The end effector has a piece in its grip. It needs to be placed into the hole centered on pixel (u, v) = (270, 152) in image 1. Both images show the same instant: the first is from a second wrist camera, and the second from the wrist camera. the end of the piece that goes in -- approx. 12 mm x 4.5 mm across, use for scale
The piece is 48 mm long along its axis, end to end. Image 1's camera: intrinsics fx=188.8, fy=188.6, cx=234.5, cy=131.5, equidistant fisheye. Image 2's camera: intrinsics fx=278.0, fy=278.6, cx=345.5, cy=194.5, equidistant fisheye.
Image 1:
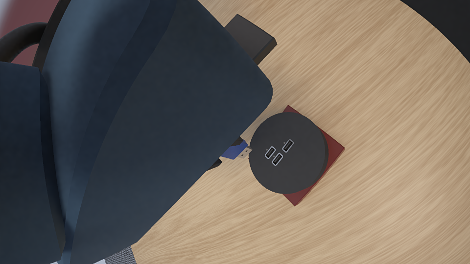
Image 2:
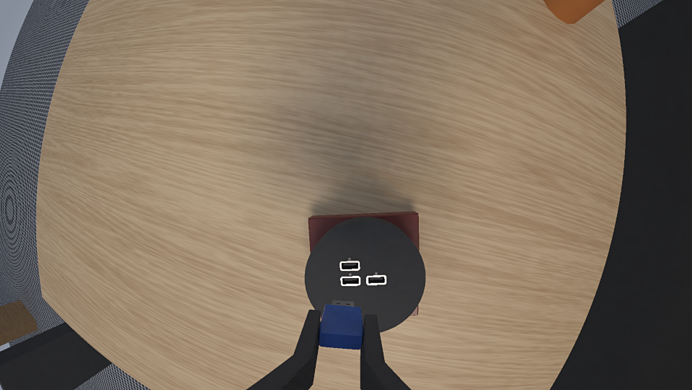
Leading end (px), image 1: (246, 152)
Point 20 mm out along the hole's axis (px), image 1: (262, 151)
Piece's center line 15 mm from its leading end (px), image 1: (236, 149)
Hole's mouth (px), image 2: (349, 265)
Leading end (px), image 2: (343, 304)
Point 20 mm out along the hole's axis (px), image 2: (348, 274)
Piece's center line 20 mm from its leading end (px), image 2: (342, 317)
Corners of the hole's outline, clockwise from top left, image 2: (341, 262), (358, 262), (358, 268), (341, 269)
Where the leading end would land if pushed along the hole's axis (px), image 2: (349, 273)
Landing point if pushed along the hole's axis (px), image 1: (273, 156)
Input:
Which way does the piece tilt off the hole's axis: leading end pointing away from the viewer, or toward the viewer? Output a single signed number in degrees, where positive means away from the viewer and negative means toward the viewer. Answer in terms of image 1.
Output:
-2.7
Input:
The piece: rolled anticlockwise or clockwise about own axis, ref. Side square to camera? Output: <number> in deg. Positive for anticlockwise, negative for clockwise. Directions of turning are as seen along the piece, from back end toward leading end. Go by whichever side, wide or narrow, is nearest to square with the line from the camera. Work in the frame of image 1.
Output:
-31.1
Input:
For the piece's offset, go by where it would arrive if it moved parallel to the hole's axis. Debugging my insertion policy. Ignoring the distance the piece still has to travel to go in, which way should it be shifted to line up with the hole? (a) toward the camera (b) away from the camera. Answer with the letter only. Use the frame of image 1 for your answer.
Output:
b
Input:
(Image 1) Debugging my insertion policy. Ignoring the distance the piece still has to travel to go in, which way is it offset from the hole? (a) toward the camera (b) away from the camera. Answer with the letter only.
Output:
a
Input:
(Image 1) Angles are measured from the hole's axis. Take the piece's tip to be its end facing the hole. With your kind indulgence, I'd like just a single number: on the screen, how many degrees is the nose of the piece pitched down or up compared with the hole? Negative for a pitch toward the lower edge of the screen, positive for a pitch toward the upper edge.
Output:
-5.9°
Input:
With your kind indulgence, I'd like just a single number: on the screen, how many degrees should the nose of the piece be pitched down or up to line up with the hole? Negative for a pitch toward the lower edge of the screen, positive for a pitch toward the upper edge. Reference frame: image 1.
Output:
+5.9°
